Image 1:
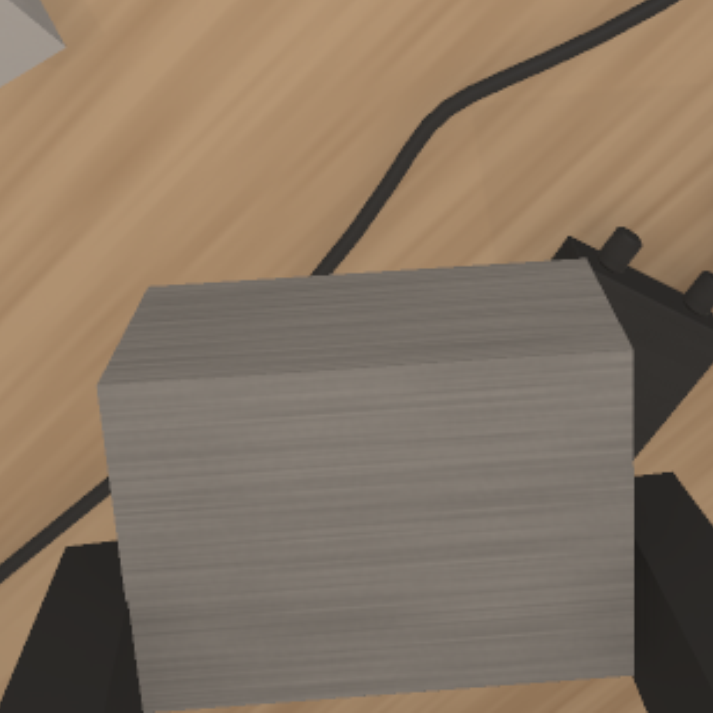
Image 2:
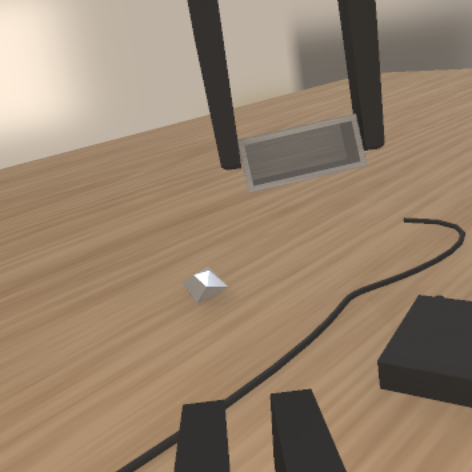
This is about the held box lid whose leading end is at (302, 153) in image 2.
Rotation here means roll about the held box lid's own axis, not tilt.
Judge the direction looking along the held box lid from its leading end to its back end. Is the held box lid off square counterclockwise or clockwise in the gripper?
counterclockwise
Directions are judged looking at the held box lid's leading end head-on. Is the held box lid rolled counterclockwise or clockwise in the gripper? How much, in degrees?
counterclockwise, 5 deg
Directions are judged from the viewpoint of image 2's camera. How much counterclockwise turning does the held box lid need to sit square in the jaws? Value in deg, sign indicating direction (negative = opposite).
-5
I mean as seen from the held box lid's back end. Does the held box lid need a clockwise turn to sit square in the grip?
no
